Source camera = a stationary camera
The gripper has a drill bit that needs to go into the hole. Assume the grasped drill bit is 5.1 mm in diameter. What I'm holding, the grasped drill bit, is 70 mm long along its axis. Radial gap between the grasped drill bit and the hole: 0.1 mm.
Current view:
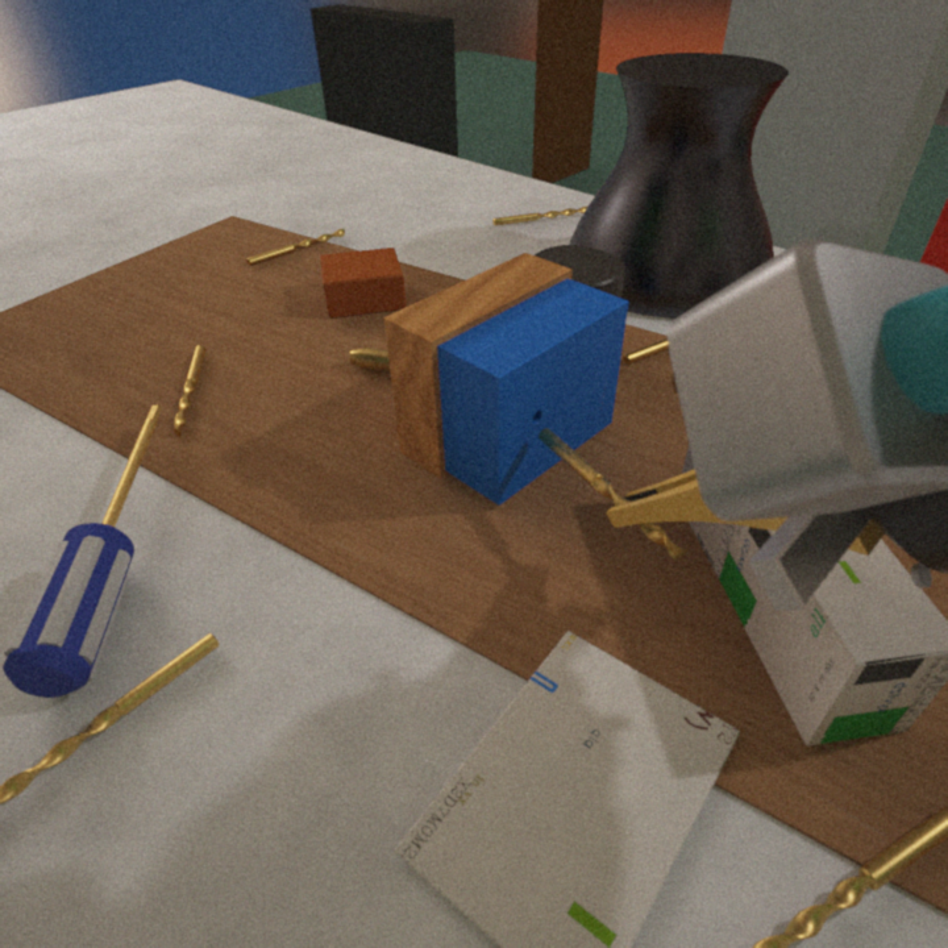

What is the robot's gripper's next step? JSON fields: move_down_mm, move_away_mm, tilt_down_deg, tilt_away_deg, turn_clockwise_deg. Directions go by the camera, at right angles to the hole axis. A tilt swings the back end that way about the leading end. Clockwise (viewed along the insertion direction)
{"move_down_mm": -4.2, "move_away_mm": -2.4, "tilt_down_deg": -9, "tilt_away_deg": 13, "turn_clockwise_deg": 0}
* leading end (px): [543, 433]
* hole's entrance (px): [537, 417]
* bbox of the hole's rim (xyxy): [532, 410, 542, 423]
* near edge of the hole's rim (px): [534, 415]
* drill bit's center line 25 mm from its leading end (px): [585, 470]
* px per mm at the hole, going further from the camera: 1.4
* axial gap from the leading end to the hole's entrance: 4.1 mm
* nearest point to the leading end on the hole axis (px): [546, 421]
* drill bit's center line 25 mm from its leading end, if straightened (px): [599, 464]
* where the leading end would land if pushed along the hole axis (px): [535, 428]
